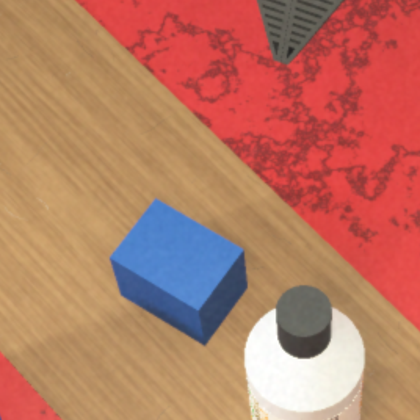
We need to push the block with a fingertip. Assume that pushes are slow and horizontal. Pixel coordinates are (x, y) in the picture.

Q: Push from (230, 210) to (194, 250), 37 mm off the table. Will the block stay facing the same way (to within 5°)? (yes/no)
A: yes
